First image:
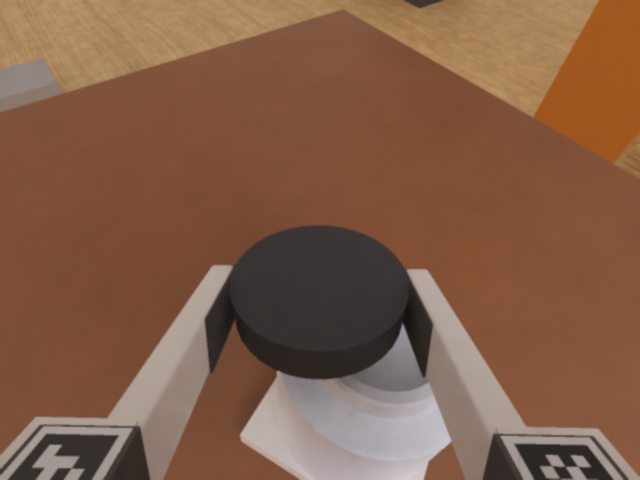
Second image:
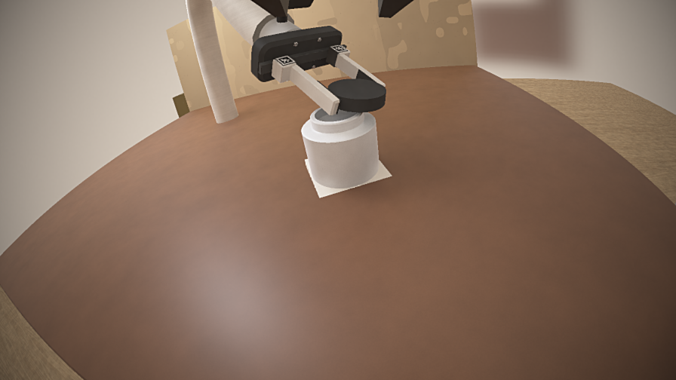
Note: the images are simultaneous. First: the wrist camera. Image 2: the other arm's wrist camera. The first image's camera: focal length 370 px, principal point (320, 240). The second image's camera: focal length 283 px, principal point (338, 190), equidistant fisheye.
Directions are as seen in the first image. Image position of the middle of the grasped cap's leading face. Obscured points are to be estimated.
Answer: (319, 304)
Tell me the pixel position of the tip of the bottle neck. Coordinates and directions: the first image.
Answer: (385, 330)
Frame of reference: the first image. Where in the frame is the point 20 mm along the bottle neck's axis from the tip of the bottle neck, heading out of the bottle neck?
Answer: (399, 297)
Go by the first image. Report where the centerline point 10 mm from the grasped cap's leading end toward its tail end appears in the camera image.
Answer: (319, 284)
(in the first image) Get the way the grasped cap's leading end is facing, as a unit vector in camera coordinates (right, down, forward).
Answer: [-0.02, 0.79, 0.61]
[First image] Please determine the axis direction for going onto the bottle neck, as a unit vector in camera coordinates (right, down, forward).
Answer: [-0.09, 0.69, 0.71]
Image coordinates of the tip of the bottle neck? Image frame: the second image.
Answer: (336, 112)
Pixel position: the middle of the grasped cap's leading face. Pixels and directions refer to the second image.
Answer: (356, 100)
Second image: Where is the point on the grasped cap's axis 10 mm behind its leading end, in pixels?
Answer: (356, 91)
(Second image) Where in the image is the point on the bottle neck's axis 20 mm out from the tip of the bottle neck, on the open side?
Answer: (333, 93)
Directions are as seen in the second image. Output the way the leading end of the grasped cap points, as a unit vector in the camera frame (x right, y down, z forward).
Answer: [-0.01, 0.75, 0.66]
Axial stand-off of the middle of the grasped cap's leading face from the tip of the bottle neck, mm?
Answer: 5 mm
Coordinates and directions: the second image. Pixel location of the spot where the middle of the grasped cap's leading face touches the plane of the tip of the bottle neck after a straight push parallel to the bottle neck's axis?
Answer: (357, 104)
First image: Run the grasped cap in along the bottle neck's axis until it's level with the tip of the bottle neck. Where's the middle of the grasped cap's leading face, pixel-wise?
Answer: (317, 312)
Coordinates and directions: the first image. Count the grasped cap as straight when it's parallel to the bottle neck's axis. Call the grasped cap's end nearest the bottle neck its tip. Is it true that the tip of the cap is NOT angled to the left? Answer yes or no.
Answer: yes
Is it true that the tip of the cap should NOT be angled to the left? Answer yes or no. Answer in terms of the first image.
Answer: no
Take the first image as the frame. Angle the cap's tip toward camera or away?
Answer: away
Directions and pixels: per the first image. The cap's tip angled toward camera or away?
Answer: toward
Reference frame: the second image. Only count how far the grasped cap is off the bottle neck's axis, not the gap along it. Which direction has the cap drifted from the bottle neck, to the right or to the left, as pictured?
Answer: It has drifted to the right.
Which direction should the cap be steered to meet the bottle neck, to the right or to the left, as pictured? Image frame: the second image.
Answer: It should be steered to the left.
